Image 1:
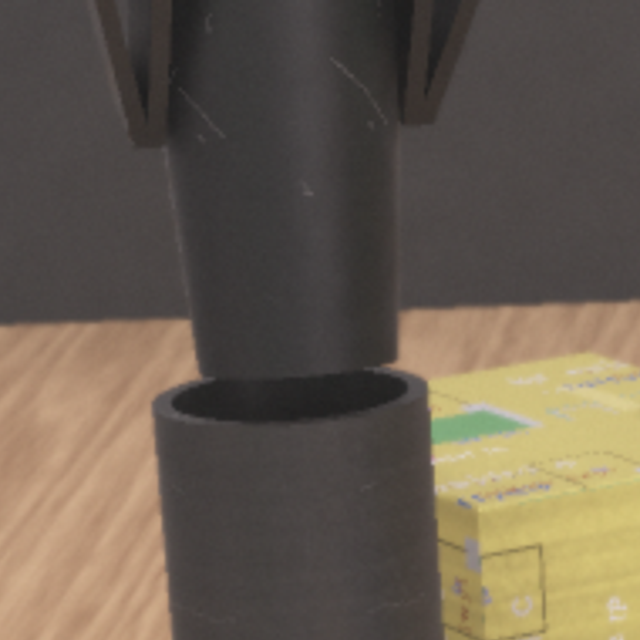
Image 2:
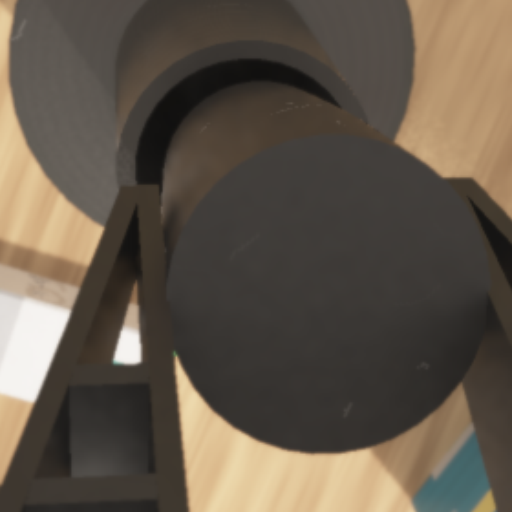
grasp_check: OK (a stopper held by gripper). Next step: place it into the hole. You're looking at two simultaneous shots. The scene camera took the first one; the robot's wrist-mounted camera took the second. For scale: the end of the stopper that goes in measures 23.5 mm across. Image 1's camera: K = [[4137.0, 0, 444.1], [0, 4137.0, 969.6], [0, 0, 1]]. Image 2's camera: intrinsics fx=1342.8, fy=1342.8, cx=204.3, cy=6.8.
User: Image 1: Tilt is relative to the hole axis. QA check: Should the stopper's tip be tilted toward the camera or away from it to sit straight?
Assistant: The tip should be tilted 6° away from the camera.
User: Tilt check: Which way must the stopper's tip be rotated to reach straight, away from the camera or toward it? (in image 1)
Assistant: The tip must be rotated 6° away from the camera.
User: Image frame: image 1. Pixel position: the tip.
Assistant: x=298, y=366
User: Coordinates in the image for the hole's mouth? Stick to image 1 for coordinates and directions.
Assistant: x=289, y=394
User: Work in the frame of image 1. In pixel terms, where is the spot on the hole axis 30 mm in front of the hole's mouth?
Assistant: x=267, y=96
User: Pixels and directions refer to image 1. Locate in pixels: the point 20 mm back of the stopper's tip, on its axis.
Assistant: x=283, y=165
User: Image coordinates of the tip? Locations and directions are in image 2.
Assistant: x=259, y=176
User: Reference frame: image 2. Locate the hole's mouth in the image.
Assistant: x=246, y=167
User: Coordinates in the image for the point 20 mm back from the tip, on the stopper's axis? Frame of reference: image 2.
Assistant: x=287, y=223
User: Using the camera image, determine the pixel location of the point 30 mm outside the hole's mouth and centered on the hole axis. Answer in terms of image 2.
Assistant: x=280, y=274
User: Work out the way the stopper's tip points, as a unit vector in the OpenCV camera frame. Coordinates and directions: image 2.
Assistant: [-0.09, -0.09, 0.99]
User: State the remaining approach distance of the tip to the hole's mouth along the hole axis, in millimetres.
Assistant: 2.8 mm
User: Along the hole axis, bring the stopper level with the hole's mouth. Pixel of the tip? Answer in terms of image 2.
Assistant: x=256, y=168
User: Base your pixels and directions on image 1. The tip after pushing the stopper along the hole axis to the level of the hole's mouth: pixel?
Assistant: x=300, y=393
